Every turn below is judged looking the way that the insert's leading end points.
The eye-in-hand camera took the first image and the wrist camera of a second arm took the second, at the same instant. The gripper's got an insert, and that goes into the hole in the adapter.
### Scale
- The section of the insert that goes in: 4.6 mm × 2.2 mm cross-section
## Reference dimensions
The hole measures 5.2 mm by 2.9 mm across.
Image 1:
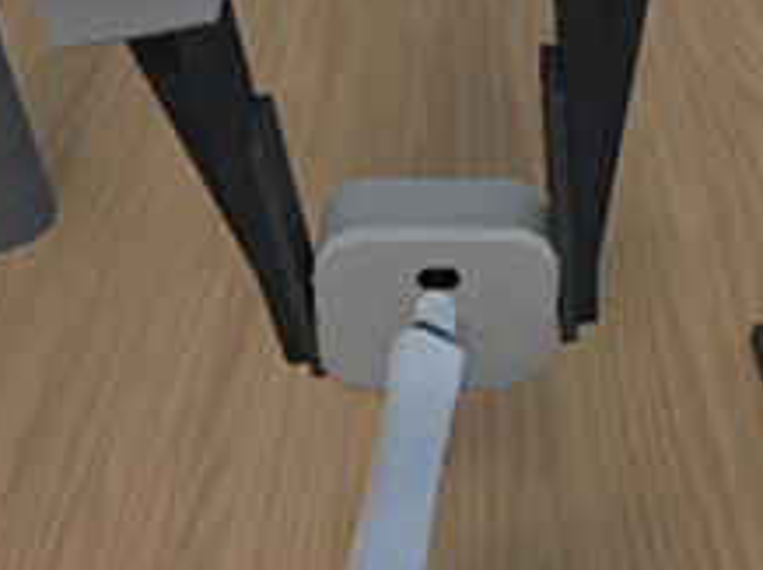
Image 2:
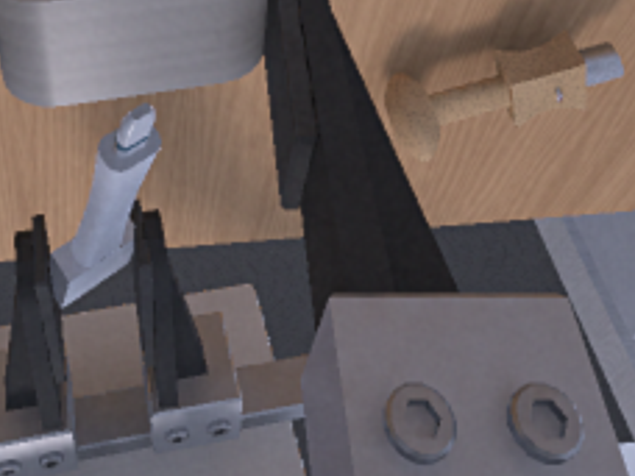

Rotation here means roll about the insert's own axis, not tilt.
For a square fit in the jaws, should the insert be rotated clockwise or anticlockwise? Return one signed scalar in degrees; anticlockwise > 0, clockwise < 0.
26
